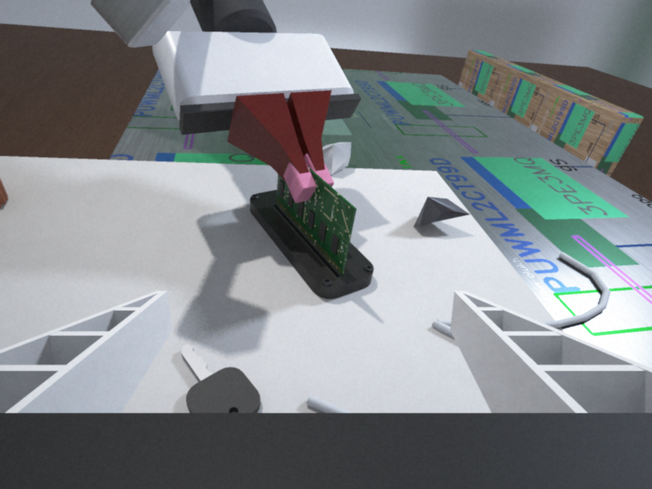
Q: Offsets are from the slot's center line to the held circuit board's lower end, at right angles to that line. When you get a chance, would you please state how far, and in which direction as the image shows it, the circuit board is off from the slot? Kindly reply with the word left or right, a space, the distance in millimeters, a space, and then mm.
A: right 1.9 mm

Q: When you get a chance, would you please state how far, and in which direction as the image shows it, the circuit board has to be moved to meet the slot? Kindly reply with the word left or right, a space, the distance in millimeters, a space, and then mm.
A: left 1.9 mm

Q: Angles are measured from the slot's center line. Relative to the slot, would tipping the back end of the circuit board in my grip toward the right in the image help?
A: No
